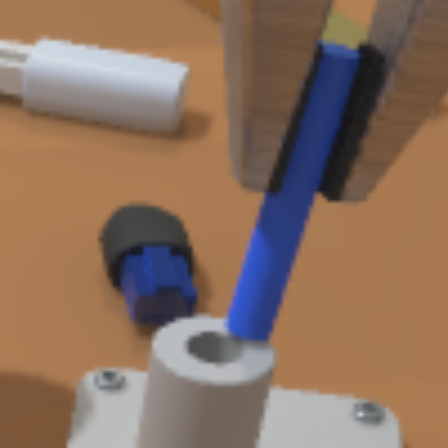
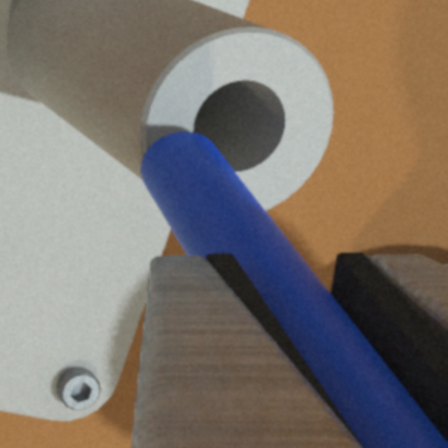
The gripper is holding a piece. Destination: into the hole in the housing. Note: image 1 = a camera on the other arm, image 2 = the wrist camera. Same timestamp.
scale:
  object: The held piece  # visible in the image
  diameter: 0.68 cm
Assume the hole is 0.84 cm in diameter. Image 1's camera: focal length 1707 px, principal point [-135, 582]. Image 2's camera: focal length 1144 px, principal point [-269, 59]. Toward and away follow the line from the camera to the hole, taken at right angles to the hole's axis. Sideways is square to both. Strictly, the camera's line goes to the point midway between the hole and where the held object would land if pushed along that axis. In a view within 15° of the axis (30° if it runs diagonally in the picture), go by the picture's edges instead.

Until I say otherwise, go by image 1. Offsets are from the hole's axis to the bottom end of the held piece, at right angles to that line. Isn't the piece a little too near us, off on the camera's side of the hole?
No
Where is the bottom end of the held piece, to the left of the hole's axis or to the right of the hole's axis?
right
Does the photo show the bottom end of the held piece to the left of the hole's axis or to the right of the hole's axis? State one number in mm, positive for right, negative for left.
4.1
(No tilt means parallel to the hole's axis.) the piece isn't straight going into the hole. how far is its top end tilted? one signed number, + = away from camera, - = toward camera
+10°
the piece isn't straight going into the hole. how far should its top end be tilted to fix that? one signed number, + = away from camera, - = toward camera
-10°
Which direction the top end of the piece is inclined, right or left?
It is inclined to the right.
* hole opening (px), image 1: [214, 348]
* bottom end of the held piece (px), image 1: [247, 330]
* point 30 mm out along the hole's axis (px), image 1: [251, 155]
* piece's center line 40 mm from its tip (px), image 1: [333, 56]
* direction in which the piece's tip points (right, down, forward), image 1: [-0.16, 0.83, 0.53]
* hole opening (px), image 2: [239, 126]
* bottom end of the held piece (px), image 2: [180, 166]
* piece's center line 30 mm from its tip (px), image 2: [325, 377]
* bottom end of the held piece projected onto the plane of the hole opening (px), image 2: [175, 163]
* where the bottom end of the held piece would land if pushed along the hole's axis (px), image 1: [246, 335]
